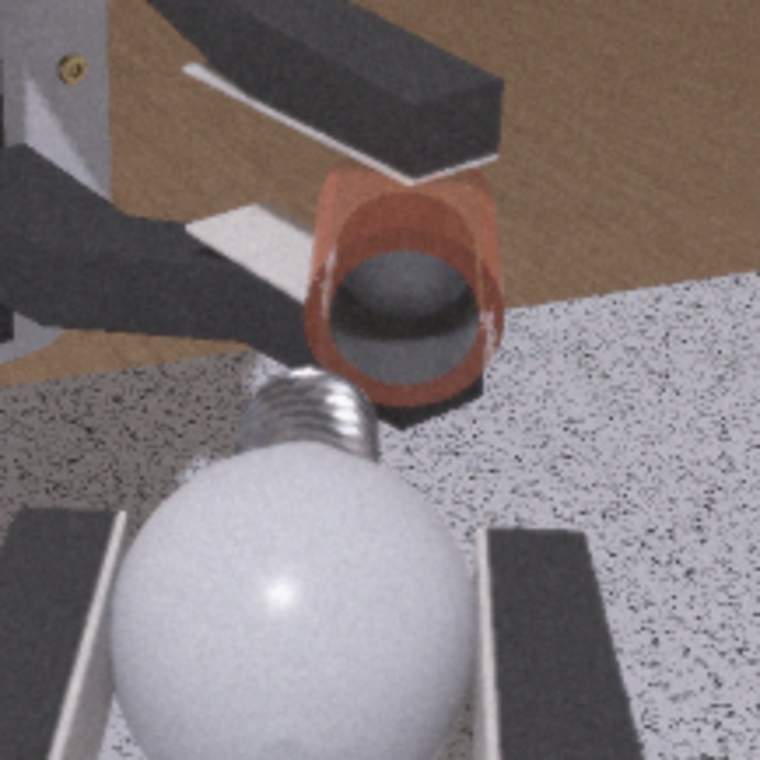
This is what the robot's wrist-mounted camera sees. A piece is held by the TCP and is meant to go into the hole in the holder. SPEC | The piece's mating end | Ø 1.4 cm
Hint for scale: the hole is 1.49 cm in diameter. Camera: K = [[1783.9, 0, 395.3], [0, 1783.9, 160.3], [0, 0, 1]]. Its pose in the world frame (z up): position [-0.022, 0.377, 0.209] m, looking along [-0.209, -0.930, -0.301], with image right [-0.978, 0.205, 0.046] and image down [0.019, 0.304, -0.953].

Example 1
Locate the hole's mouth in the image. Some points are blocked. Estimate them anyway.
(404, 318)
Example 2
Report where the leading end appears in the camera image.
(309, 426)
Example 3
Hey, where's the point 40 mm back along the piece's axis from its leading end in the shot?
(289, 701)
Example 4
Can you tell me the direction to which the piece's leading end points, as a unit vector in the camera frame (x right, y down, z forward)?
[-0.01, -0.39, 0.92]
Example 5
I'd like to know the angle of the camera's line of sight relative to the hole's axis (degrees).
28.3°
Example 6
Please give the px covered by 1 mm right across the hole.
10.2
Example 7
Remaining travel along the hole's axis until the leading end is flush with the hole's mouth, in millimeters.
5.5 mm
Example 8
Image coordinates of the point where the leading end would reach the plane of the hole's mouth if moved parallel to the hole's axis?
(312, 397)
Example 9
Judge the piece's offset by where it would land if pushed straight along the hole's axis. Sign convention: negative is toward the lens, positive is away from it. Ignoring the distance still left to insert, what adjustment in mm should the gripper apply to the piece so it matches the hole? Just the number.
-9.6
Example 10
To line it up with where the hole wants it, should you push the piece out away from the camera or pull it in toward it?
Pull in
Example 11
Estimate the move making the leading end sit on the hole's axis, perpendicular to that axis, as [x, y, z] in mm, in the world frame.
[-8.4, 2.8, 9.3]
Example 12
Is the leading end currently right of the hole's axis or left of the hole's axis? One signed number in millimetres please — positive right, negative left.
-8.6
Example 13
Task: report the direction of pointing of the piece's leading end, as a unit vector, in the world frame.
[-0.19, -0.98, 0.10]
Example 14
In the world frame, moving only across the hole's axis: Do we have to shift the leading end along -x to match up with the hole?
yes
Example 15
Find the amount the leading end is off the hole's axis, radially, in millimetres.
12.8 mm
